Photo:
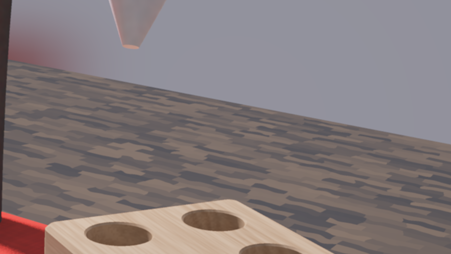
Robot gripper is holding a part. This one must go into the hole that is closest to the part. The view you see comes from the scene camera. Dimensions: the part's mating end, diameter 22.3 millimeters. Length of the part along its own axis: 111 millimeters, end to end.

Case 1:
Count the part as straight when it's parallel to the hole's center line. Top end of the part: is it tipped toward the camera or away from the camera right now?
away
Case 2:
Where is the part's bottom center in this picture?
(130, 46)
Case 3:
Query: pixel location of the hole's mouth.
(119, 233)
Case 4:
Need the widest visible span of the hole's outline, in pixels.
66
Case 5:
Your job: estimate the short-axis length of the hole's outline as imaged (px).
23
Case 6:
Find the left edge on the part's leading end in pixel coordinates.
(122, 45)
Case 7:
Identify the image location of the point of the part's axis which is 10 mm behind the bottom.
(134, 17)
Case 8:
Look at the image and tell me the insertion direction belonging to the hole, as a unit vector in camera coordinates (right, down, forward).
[-0.07, 0.97, 0.23]
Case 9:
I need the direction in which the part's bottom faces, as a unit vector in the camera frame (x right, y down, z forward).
[-0.10, 0.98, -0.14]
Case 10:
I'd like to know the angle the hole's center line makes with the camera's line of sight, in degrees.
70
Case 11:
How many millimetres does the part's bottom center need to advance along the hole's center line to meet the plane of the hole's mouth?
65.7 mm
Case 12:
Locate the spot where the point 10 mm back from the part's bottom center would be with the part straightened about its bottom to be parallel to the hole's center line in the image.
(132, 16)
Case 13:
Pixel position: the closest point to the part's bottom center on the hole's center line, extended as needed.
(128, 46)
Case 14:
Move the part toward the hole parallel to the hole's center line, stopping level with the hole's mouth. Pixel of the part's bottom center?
(121, 233)
